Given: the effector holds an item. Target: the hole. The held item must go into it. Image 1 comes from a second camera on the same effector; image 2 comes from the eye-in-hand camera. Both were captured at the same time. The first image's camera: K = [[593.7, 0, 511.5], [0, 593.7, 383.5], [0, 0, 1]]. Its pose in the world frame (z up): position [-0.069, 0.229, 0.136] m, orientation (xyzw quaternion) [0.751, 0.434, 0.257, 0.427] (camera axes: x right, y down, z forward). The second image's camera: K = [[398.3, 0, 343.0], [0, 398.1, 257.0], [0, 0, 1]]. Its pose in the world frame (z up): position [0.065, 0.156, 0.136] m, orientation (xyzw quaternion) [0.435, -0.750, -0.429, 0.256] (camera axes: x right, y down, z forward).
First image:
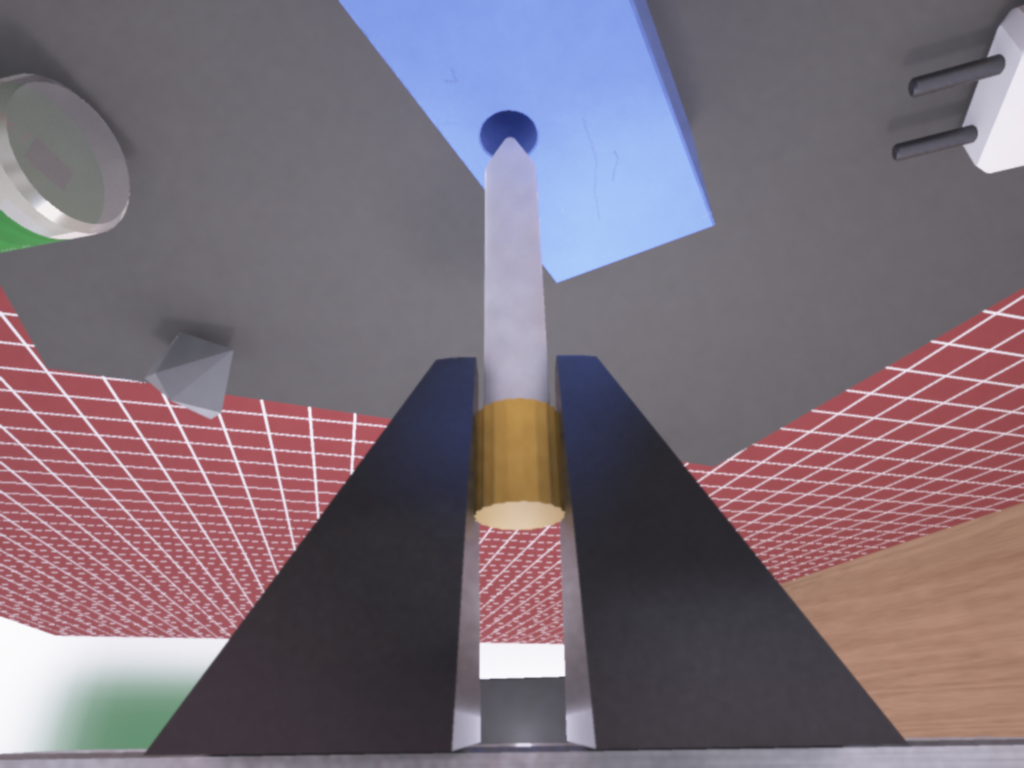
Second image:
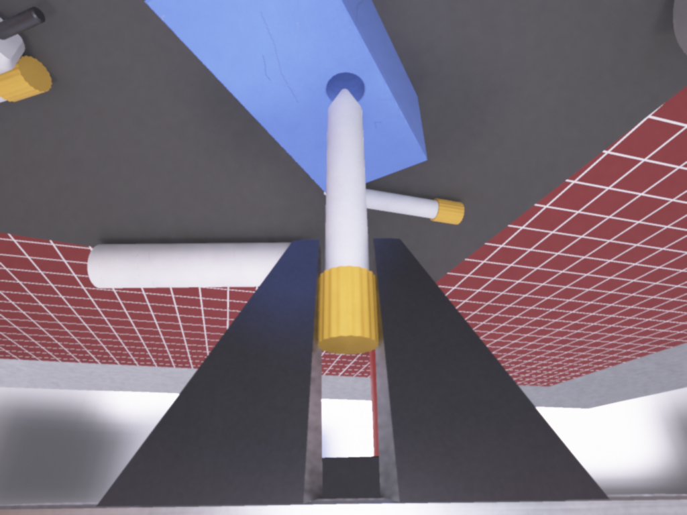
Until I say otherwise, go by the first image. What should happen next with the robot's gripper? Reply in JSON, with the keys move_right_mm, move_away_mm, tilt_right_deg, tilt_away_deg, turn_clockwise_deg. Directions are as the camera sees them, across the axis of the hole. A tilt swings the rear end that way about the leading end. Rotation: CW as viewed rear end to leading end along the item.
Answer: {"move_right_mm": -0.2, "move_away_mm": -0.3, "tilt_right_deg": 0, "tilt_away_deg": 0, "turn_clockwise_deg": 0}
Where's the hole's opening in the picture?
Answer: (508, 137)
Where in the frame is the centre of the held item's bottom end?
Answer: (510, 142)
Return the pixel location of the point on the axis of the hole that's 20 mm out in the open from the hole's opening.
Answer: (510, 209)
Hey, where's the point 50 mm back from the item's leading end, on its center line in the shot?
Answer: (515, 356)
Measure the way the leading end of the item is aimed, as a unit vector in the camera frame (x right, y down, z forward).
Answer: [-0.02, -0.86, 0.51]
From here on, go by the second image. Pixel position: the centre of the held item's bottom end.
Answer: (344, 92)
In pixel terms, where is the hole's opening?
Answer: (345, 90)
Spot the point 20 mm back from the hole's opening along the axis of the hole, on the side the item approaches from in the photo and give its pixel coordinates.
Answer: (346, 139)
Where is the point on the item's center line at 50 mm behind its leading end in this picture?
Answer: (346, 237)
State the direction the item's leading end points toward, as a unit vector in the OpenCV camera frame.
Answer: [-0.01, -0.87, 0.50]
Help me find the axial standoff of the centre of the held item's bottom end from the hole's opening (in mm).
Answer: 1.2 mm
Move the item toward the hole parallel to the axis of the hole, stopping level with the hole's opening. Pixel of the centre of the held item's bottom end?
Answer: (344, 89)
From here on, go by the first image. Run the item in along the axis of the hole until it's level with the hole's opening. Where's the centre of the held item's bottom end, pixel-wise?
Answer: (510, 138)
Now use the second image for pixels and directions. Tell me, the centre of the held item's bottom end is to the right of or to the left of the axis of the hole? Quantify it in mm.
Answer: left, 0.2 mm
